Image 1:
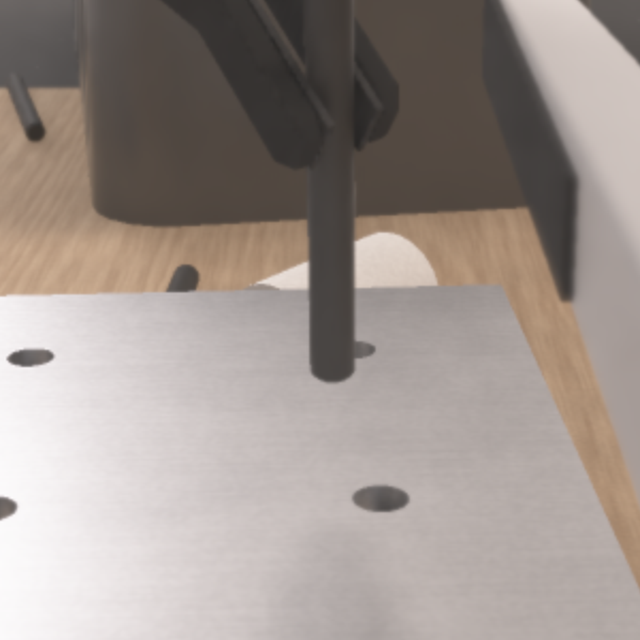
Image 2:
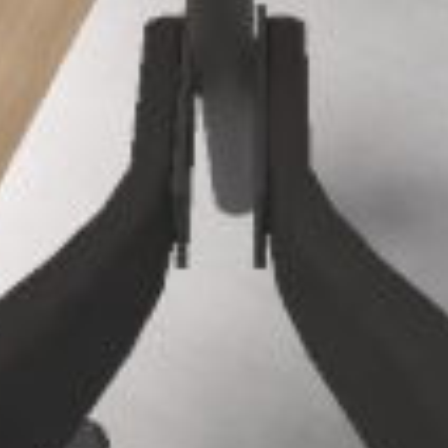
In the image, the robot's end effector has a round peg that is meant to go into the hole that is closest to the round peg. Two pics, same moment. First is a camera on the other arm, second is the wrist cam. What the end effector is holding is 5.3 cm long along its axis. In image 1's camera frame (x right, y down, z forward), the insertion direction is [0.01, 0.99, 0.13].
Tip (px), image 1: [332, 372]
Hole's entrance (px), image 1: [380, 498]
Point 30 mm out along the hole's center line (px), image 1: [379, 207]
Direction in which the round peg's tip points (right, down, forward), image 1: [0.02, 0.91, 0.42]
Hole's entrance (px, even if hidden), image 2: [254, 118]
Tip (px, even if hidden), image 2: [237, 195]
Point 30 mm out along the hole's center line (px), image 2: [189, 79]
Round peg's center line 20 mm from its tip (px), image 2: [230, 120]
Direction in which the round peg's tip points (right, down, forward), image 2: [0.01, 0.36, 0.93]
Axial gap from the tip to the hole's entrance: 10.2 mm
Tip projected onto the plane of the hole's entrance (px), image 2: [256, 201]
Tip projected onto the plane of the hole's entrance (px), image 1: [333, 466]

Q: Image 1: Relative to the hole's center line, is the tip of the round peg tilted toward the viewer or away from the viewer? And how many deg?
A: 18° away

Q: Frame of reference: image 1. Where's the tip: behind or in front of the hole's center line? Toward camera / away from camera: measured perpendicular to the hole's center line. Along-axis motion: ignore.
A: Behind

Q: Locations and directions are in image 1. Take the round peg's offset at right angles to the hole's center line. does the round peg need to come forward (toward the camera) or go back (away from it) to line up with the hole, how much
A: forward, 7.2 mm

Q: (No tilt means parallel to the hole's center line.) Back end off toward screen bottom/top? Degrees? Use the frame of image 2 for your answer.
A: Toward screen top, 15°

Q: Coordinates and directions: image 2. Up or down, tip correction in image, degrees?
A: Up 15°
